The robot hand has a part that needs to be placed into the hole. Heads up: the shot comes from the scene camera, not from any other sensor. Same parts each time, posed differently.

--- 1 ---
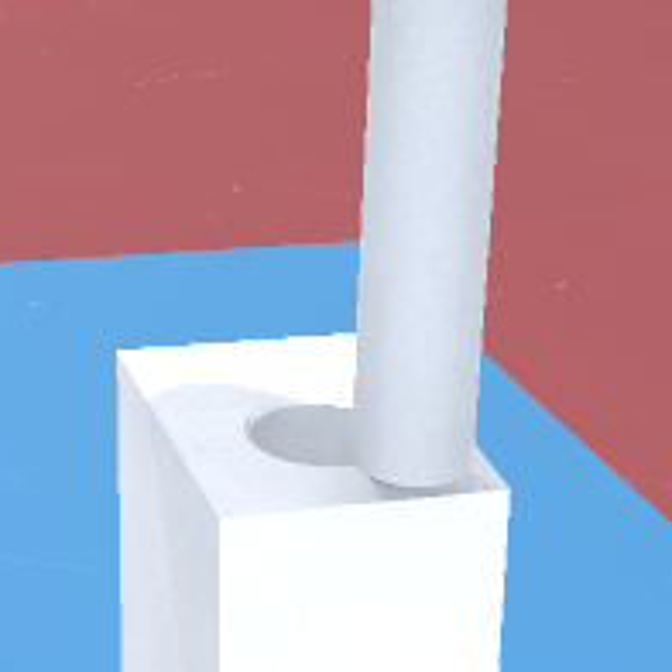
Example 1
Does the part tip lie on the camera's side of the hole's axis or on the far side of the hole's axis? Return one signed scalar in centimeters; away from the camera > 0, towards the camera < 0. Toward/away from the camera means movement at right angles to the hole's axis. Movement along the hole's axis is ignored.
-0.8
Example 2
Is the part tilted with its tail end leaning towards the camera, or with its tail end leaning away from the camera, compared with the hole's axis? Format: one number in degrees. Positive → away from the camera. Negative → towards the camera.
-0.3
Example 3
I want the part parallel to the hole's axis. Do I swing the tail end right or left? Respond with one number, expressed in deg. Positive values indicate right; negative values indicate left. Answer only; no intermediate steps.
-0.9
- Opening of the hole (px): (325, 430)
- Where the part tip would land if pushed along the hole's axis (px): (410, 477)
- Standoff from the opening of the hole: 0.0 cm

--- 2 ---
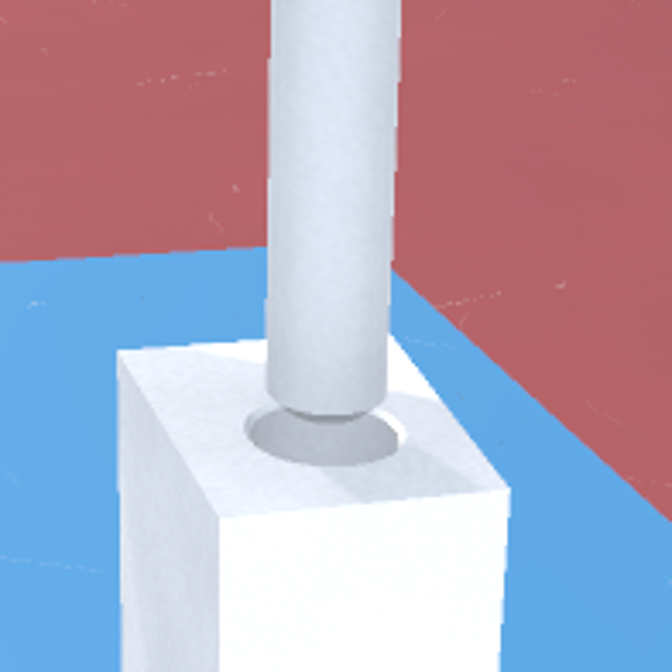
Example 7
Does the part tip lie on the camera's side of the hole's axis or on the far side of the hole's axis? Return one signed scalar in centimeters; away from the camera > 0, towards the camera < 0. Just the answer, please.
0.0
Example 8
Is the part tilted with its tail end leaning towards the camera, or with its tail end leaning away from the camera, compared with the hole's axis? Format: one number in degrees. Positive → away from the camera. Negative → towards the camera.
0.0
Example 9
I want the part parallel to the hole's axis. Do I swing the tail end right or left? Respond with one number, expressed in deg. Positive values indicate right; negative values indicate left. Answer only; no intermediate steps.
0.0
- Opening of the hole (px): (325, 430)
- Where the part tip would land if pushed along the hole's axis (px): (325, 430)
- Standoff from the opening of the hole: 0.2 cm

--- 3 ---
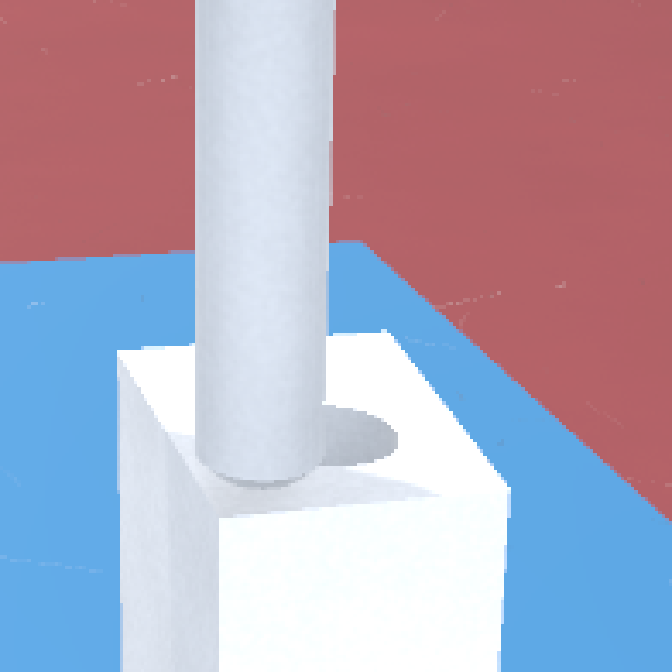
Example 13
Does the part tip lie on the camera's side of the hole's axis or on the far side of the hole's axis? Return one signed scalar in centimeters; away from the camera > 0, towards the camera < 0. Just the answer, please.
-1.4
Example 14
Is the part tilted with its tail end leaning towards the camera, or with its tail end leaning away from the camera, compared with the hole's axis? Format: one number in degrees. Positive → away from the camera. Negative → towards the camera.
0.0
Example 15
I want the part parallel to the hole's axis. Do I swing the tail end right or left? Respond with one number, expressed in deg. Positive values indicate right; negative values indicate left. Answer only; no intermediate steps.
0.0
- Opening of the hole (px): (325, 430)
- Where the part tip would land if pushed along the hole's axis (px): (258, 503)
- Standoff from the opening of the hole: 0.3 cm

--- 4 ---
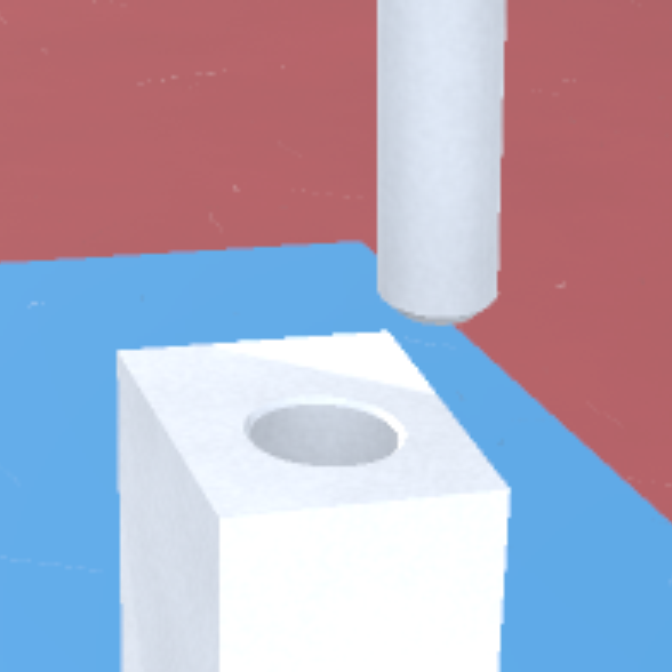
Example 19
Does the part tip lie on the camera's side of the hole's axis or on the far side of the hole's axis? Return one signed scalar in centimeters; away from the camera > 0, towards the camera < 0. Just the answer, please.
0.3
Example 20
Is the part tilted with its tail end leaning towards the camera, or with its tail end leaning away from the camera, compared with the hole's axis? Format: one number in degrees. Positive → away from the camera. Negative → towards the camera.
-4.0
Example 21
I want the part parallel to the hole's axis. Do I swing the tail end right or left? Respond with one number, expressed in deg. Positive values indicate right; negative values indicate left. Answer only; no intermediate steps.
1.7
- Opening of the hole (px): (325, 430)
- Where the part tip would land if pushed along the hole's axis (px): (431, 421)
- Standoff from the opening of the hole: 1.1 cm

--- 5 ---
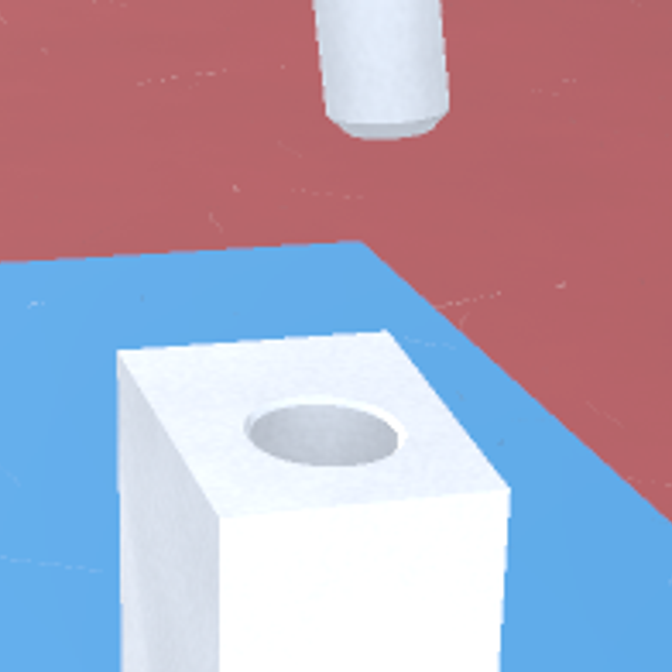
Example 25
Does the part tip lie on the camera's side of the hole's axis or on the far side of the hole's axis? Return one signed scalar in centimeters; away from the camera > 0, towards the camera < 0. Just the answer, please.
0.5
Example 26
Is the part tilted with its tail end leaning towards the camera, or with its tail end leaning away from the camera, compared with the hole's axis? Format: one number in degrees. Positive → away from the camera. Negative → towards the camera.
8.5
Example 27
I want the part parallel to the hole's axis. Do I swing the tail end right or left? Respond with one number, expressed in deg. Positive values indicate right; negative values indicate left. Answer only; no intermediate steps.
8.0
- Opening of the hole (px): (325, 430)
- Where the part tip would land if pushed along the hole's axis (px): (379, 407)
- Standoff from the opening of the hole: 2.6 cm

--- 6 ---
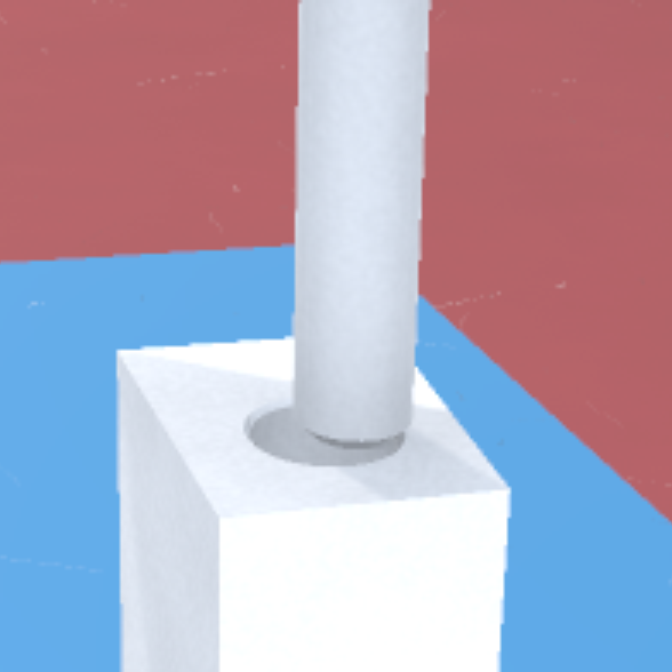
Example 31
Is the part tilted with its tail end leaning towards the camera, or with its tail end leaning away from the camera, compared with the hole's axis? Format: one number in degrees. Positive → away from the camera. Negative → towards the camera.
-0.3
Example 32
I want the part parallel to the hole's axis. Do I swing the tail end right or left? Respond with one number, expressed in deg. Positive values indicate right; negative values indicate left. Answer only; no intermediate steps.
0.2
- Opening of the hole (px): (325, 430)
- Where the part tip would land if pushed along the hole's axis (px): (352, 432)
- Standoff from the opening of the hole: 0.0 cm

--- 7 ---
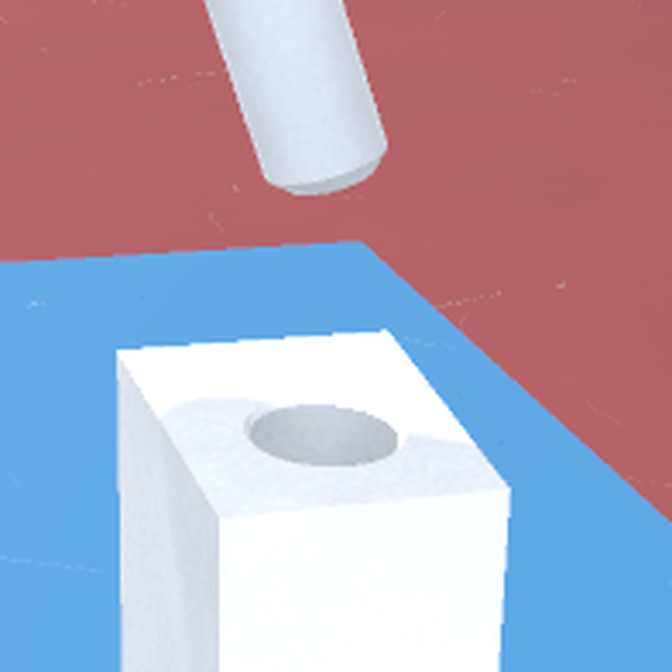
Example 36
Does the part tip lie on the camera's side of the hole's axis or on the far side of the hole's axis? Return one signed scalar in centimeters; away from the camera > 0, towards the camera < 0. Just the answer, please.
-0.4
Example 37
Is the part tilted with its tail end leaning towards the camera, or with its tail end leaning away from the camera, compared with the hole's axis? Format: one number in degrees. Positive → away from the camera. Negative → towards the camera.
4.7
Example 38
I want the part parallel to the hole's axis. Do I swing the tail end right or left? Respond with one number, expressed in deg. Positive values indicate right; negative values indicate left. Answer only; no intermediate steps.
19.2
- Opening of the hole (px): (325, 430)
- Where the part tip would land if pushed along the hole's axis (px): (325, 451)
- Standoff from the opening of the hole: 2.5 cm

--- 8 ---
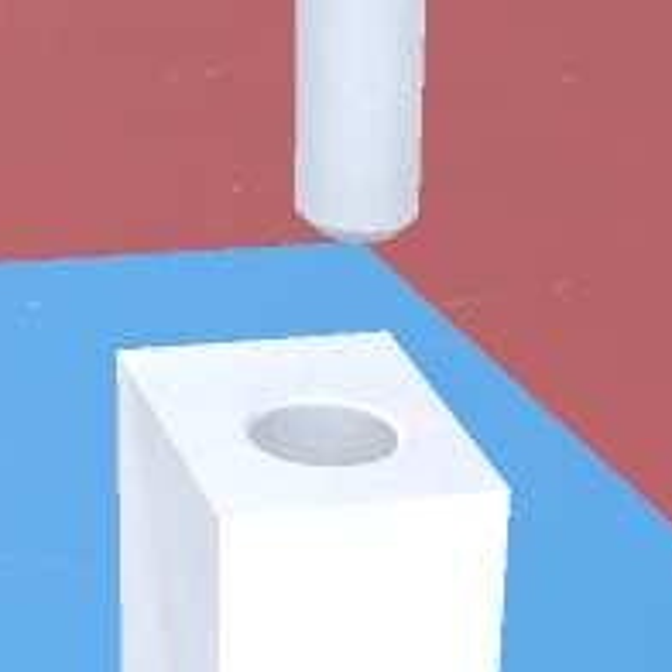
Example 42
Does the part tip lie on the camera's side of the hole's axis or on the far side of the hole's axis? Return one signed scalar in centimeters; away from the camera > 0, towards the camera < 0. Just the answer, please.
0.4
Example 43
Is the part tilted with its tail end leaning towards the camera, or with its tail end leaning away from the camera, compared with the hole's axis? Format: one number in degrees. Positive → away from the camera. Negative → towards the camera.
-0.7
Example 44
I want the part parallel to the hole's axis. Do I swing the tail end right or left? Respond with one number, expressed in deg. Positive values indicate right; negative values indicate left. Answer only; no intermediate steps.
0.5
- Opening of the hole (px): (325, 430)
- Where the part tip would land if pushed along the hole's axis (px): (350, 410)
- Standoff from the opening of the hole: 1.8 cm
